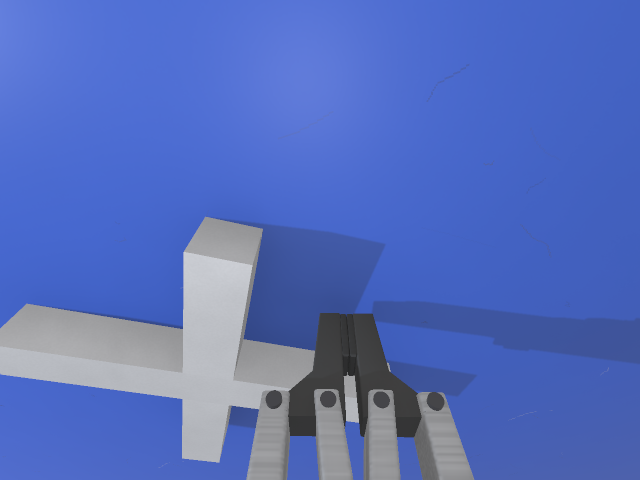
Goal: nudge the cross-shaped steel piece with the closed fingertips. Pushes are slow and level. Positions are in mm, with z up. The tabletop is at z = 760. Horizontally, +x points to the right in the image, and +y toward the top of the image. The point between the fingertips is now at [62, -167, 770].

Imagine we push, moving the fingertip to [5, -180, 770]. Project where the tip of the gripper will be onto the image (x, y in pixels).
[203, 344]

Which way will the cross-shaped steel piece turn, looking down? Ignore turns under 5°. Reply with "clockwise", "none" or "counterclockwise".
counterclockwise
